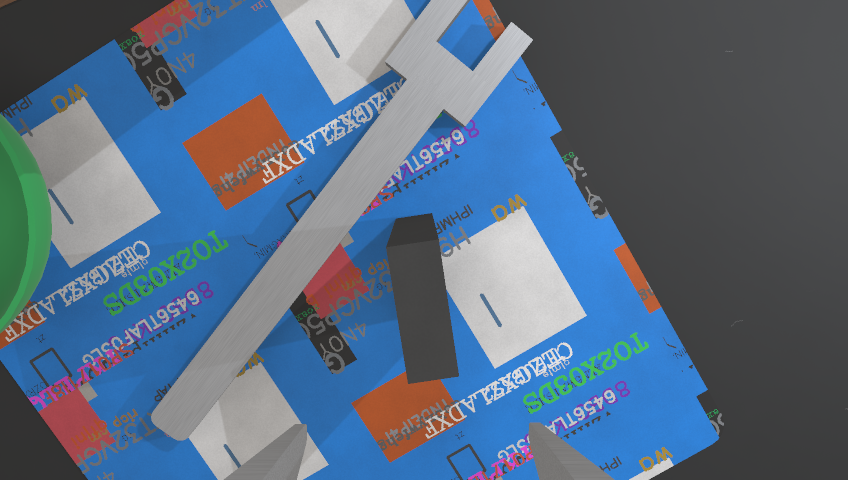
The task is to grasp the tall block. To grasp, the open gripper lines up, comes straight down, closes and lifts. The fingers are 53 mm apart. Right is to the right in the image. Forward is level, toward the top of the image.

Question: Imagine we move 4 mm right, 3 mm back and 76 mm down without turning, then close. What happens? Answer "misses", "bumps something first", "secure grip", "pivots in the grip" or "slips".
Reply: misses
